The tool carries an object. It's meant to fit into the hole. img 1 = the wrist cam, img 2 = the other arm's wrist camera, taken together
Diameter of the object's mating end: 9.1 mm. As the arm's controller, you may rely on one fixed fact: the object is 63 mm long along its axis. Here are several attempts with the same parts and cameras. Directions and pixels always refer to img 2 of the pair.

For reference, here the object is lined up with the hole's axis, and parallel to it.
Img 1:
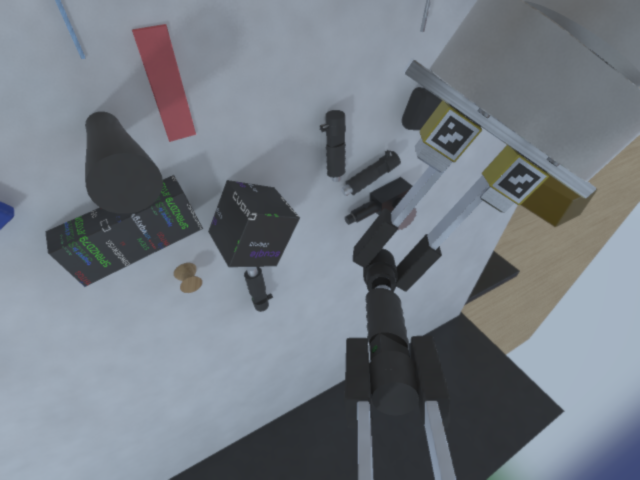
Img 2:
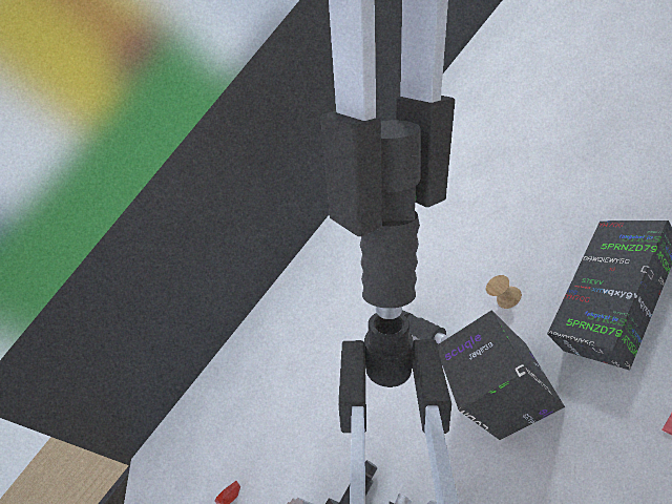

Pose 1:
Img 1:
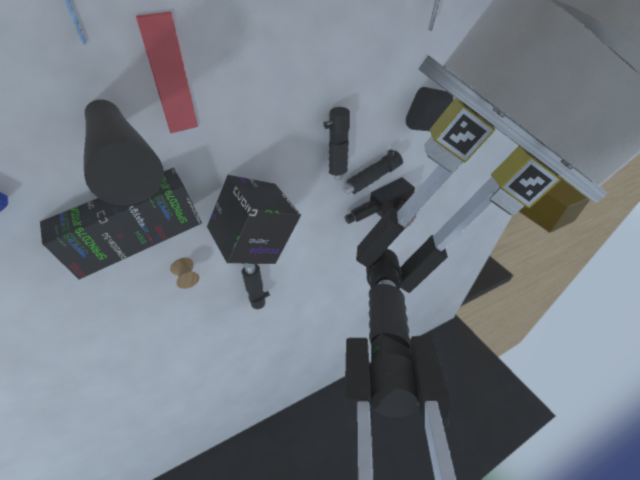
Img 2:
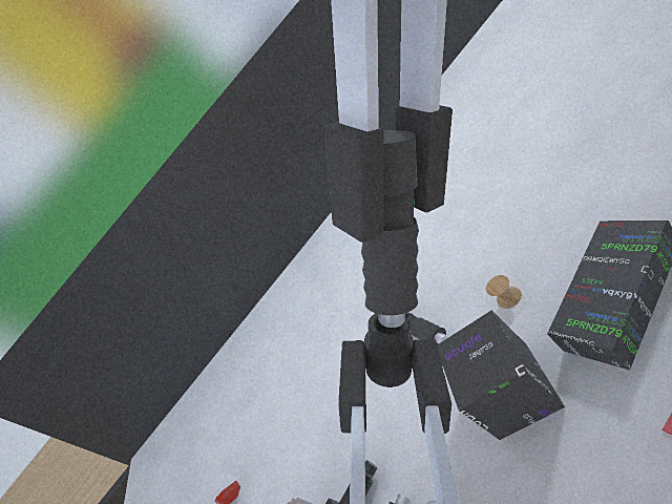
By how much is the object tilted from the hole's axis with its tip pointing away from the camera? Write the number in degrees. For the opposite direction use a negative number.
-5
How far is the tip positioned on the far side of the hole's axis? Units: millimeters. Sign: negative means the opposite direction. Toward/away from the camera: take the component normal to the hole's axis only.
-1
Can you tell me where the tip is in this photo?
(391, 319)
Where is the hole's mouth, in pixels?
(388, 323)
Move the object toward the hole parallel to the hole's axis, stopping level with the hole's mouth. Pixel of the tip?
(391, 326)

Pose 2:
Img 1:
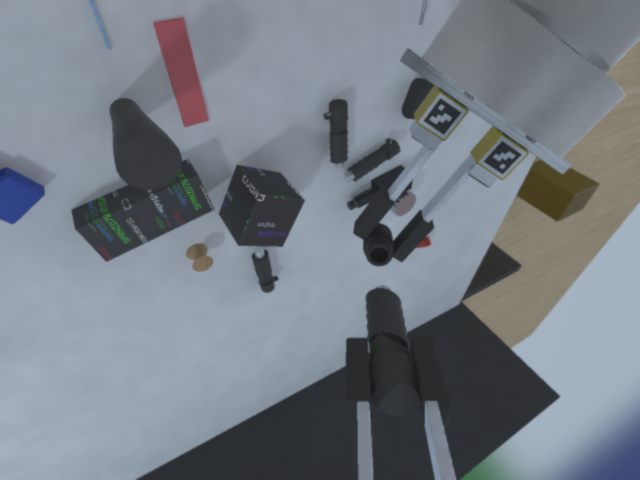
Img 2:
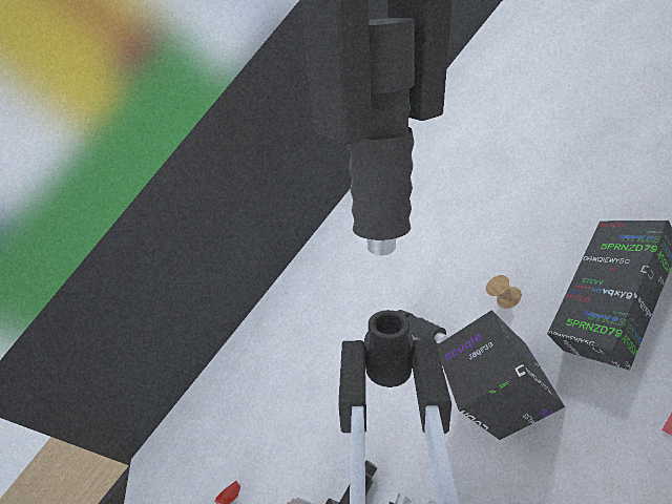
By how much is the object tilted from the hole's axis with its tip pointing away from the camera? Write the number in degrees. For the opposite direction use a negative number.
1
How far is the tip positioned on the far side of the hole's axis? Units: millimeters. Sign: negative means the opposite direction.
3
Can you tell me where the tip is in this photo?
(381, 247)
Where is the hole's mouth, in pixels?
(388, 323)
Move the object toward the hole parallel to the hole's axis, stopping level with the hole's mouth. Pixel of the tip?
(382, 316)

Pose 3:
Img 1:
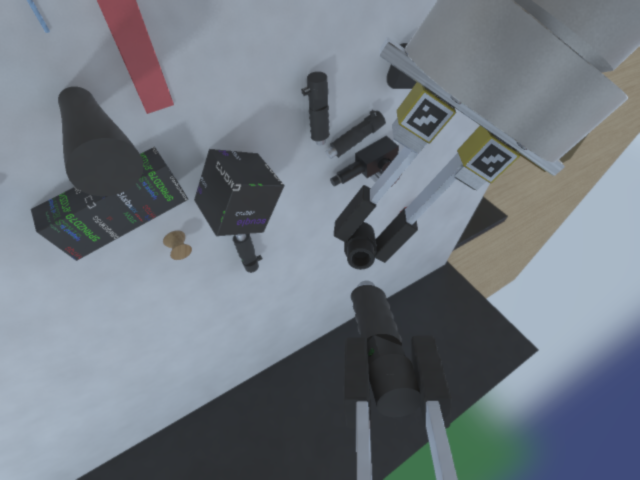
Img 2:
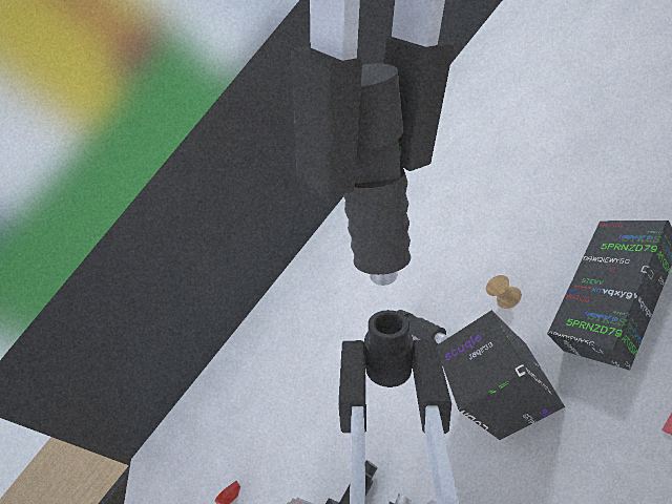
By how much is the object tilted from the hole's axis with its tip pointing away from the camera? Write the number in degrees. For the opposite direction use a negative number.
7
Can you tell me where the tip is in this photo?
(383, 275)
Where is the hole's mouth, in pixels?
(388, 323)
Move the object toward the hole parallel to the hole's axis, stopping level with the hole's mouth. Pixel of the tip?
(383, 323)
